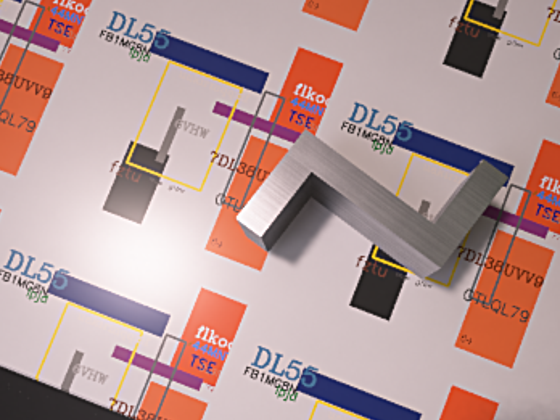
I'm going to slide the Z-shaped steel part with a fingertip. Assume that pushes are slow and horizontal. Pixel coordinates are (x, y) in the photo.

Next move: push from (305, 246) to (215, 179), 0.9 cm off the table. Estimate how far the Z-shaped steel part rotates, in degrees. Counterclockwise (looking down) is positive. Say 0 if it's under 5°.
-31
